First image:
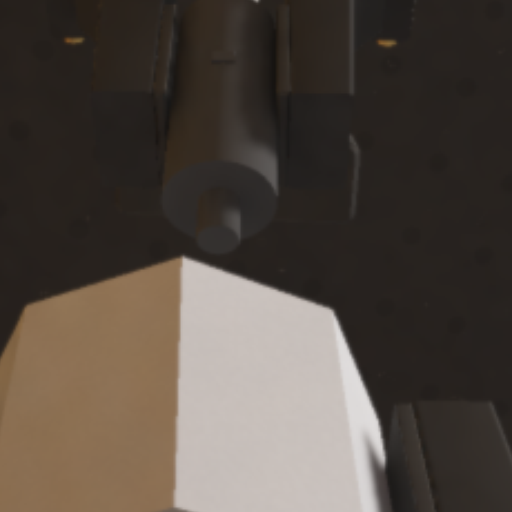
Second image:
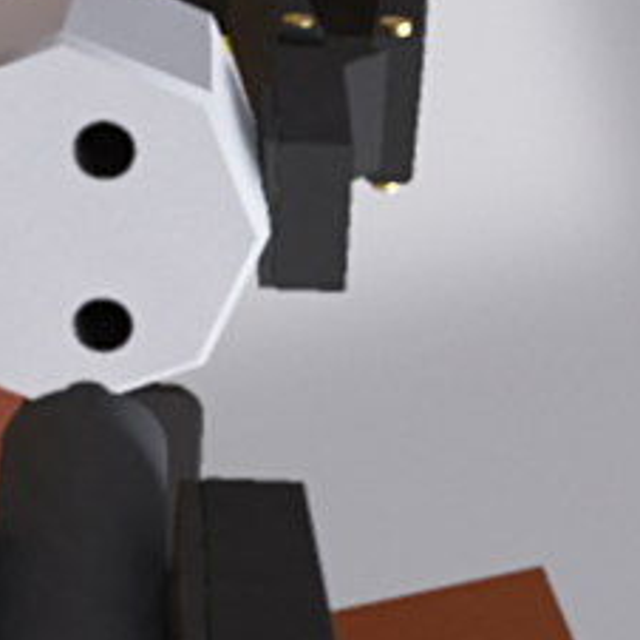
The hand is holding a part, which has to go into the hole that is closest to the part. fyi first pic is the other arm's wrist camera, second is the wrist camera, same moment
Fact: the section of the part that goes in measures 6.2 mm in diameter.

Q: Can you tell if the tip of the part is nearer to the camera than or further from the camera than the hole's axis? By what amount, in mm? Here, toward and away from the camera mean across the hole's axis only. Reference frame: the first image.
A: Further, 4.2 mm
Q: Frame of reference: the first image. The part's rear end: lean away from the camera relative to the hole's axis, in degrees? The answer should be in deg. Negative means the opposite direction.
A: -11
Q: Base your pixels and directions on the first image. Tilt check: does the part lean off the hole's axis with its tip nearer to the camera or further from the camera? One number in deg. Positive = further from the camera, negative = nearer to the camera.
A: 11
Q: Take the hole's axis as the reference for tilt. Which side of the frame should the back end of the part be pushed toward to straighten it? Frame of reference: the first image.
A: Left
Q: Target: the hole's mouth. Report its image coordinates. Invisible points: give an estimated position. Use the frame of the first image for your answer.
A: x=221, y=337
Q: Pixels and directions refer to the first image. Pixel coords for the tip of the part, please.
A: x=217, y=240
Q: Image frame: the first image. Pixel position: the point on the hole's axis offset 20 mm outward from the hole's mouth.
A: x=219, y=235
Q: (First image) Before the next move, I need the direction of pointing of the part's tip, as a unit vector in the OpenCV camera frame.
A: [0.00, 0.62, -0.78]
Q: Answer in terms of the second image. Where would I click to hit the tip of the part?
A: x=86, y=401
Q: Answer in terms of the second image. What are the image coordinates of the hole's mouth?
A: x=102, y=325
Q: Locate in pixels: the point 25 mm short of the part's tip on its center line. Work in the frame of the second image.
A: x=75, y=594
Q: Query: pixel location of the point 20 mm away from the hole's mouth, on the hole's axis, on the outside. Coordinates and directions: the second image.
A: x=90, y=413
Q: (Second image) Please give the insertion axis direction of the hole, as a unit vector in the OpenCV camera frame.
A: [0.01, -0.29, 0.96]
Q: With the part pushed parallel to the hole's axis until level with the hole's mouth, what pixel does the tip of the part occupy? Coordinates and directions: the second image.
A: x=102, y=293
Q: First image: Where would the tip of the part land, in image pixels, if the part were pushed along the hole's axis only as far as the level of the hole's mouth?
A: x=219, y=364
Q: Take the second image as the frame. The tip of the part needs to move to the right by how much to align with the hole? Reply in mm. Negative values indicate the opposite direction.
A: 0.6
